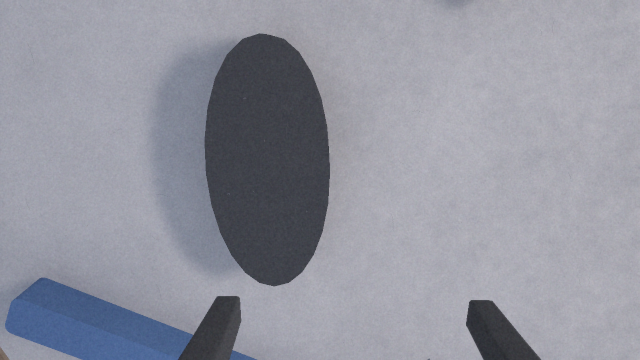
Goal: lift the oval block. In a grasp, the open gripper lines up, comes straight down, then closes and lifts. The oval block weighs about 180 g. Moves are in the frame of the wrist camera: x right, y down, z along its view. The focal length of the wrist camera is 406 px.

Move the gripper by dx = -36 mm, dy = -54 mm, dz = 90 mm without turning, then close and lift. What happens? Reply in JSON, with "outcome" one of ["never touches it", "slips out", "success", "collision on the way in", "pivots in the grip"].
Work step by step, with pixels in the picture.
Open fingertips: (205, 154) and (337, 156)
Their height above the table: 18 mm
Way in: clear.
The fingers overlap it by 12 mm from their tips.
Width at the pads: 62 mm
Once gripped, the pads press on it head-on.
Weight: about 180 g
Center of mass: (271, 164), 6 mm horizontally from the middle of where it's gripped
The pads can hold that.
Answer: {"outcome": "success"}

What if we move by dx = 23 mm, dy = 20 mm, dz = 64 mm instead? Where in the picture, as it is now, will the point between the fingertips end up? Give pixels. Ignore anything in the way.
(392, 309)

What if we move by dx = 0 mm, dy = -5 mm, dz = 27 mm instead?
(347, 274)
